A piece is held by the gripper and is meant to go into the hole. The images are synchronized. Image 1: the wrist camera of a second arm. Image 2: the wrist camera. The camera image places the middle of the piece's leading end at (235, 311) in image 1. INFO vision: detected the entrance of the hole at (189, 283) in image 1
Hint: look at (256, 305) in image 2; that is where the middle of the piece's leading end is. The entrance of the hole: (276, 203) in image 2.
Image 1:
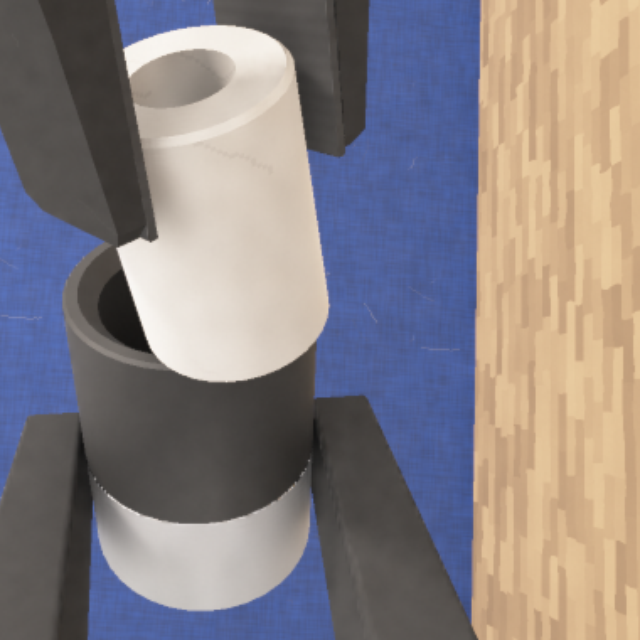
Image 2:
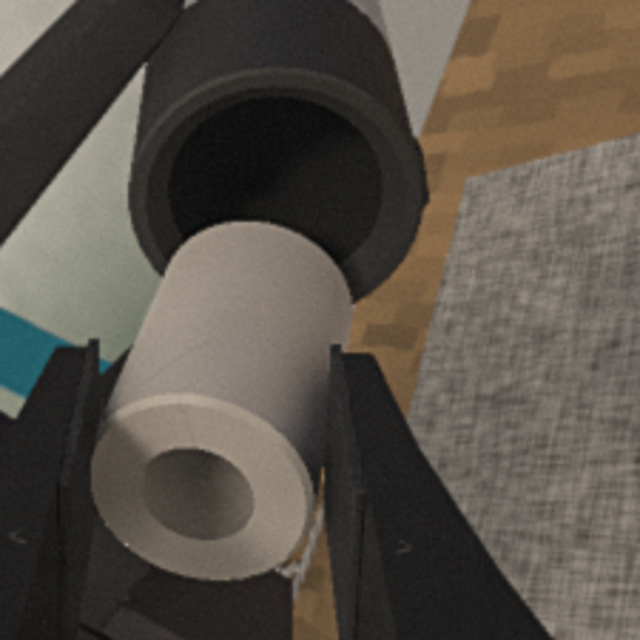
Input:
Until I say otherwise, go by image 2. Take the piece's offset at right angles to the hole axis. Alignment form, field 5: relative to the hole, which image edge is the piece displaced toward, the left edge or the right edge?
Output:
Left edge

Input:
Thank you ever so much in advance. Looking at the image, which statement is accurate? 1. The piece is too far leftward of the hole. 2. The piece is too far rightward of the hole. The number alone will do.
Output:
1

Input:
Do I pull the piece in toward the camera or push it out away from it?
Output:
Pull it in toward the camera, 9 mm.

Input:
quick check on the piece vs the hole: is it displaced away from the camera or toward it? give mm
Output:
away from the camera, 9 mm

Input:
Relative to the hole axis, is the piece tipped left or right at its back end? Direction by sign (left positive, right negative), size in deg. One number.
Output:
11

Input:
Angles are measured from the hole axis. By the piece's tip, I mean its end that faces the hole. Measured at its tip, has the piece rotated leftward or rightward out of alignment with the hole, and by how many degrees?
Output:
Rightward, 11°
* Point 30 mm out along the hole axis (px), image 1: (172, 9)
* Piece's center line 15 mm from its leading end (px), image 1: (206, 189)
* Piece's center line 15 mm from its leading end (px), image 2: (225, 404)
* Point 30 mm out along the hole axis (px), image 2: (286, 414)
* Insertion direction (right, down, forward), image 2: [0.02, -0.44, 0.90]
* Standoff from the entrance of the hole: 3 mm
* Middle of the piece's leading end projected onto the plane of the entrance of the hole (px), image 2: (256, 290)
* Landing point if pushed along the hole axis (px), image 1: (236, 331)

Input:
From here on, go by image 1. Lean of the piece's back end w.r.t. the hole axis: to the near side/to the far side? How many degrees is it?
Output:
Near side, 6 degrees

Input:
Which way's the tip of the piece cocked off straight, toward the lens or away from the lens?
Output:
Away
